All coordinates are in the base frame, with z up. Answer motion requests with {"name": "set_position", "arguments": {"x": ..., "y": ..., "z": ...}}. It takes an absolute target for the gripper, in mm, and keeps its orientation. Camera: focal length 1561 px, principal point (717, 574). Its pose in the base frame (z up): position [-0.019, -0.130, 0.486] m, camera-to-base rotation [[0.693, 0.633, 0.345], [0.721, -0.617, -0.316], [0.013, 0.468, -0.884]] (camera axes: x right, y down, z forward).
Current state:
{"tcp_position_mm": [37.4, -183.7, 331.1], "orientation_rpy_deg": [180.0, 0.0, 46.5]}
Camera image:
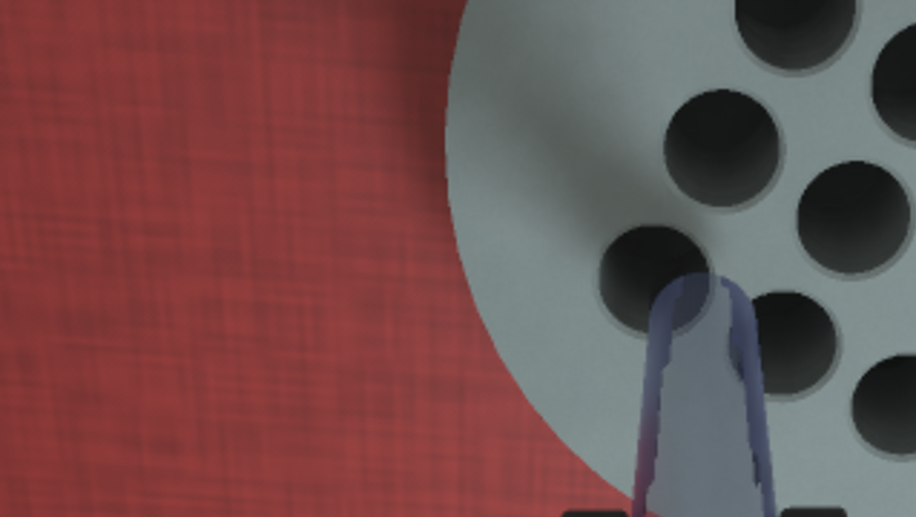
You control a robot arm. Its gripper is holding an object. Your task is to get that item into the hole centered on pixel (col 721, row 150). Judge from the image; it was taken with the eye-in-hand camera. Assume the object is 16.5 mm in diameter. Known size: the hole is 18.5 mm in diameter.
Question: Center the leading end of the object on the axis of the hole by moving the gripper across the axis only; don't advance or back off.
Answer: {"name": "set_position", "arguments": {"x": 23.5, "y": -166.0, "z": 331.1}}
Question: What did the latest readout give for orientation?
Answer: [180.0, 0.0, 46.5]
